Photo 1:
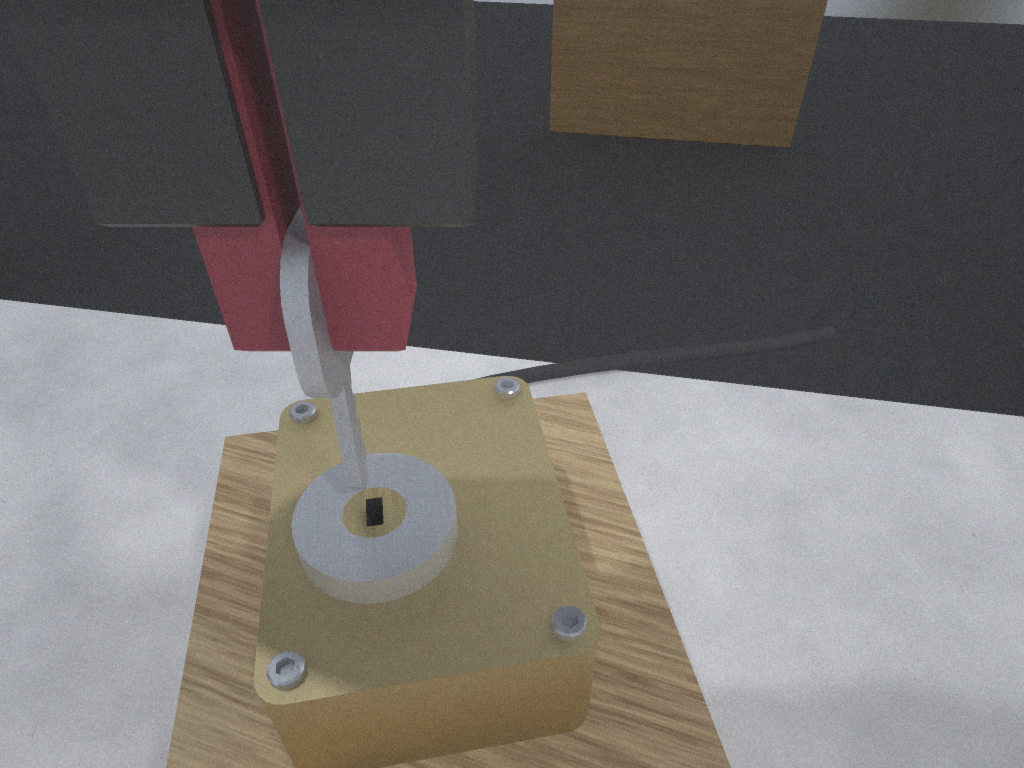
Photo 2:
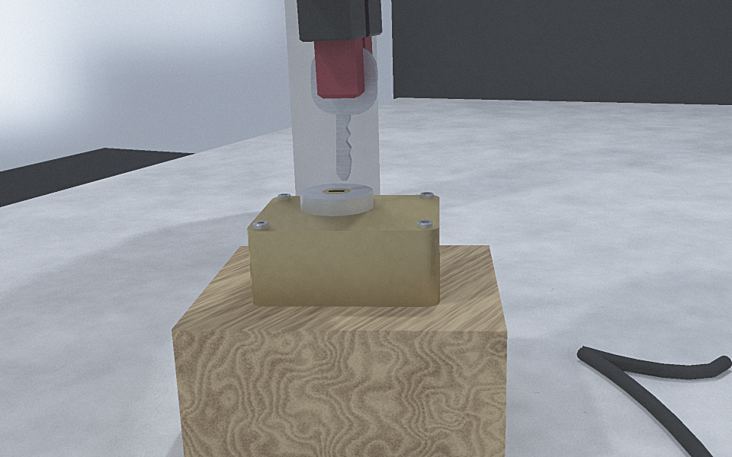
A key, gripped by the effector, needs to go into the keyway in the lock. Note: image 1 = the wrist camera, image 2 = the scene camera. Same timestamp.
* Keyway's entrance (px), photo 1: (374, 511)
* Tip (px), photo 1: (360, 485)
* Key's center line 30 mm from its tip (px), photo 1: (336, 359)
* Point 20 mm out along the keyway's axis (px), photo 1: (359, 437)
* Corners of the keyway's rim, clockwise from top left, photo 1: (365, 499), (382, 497), (383, 524), (366, 526)
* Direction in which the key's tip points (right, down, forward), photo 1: [-0.01, 0.78, 0.63]
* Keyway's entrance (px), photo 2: (336, 191)
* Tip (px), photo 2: (344, 180)
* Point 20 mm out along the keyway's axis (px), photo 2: (334, 144)
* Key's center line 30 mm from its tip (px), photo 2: (344, 109)
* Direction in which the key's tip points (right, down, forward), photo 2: [0.00, 0.96, 0.28]
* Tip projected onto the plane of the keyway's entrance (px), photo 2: (344, 189)
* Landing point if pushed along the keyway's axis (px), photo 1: (363, 500)

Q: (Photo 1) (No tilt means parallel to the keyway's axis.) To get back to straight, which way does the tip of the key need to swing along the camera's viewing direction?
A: Away from the camera

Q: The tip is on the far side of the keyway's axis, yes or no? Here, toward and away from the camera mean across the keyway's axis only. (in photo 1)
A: Yes

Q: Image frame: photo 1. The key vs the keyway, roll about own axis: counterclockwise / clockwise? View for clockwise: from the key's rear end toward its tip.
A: Clockwise

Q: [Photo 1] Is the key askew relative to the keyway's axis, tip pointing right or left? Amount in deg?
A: Left, 1.2°

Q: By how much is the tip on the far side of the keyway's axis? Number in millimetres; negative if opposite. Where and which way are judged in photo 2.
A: 1.7

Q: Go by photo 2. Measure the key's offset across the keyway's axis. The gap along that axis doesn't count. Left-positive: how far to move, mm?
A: 3.5 mm

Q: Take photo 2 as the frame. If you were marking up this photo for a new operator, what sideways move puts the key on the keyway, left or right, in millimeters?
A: Left, 3.5 mm
